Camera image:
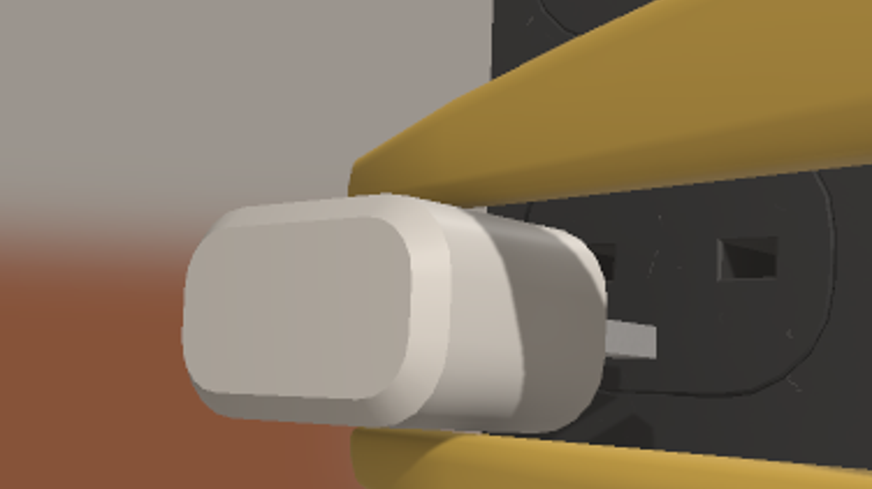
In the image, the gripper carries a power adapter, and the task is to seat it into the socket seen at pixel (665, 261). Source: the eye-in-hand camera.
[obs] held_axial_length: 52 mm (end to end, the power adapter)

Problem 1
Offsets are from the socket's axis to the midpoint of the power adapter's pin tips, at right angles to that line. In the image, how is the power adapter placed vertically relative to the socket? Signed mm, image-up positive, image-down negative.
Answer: -12 mm
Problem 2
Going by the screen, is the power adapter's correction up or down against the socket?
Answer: The correction is up on the screen.
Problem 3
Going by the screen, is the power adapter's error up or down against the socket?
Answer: The error is down on the screen.
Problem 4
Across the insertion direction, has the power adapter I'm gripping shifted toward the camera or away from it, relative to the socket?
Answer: It has shifted away from the camera.
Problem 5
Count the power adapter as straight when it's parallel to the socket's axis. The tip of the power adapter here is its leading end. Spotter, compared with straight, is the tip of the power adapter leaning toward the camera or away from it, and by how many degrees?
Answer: Toward the camera, 5°
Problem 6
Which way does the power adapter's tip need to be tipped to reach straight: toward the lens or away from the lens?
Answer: Away from the lens, by 5°.
